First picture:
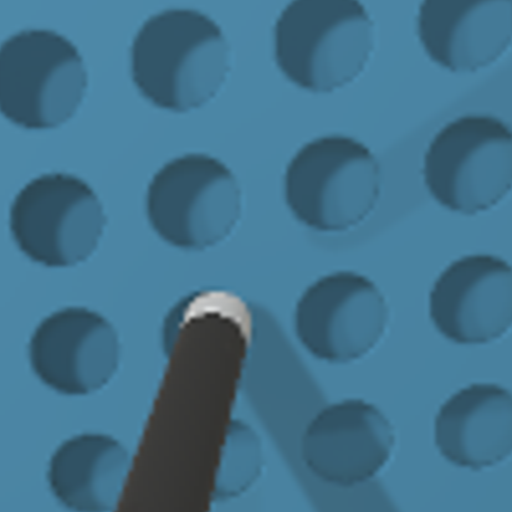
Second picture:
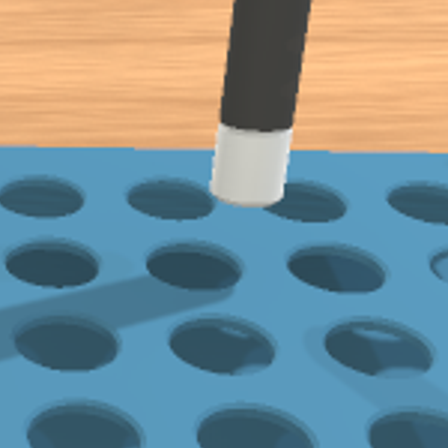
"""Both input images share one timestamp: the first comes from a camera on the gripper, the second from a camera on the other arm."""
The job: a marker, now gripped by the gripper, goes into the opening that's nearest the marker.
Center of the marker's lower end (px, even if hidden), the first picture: (218, 323)
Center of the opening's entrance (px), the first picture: (208, 336)
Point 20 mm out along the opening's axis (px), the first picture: (216, 368)
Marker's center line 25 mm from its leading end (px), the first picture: (204, 367)
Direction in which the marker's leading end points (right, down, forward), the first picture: [0.18, -0.43, 0.88]
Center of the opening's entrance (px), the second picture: (193, 264)
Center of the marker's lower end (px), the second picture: (245, 198)
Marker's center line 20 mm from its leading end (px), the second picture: (261, 83)
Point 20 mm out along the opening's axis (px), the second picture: (211, 163)
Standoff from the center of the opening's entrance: 14.1 mm
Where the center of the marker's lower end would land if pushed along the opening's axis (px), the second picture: (231, 268)
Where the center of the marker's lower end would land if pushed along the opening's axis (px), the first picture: (212, 302)
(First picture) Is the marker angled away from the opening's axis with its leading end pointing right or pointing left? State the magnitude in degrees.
10° right
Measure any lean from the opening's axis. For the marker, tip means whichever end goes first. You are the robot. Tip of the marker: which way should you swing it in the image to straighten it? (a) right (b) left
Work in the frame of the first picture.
b
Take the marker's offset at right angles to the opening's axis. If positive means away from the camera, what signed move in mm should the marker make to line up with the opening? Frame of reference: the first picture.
+6.2 mm
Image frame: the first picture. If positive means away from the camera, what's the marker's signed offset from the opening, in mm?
-6.2 mm
